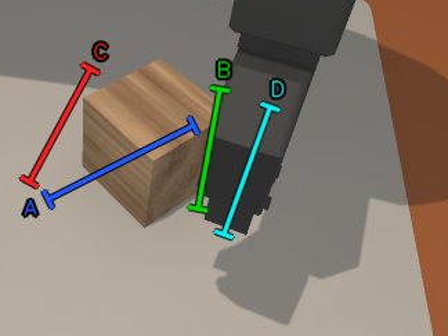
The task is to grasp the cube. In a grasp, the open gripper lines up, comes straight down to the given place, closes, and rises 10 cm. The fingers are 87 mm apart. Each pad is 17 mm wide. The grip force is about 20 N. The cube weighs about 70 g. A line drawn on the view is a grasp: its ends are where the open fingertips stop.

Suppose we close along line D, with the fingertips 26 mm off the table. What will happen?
The fingers miss it, and close on air.
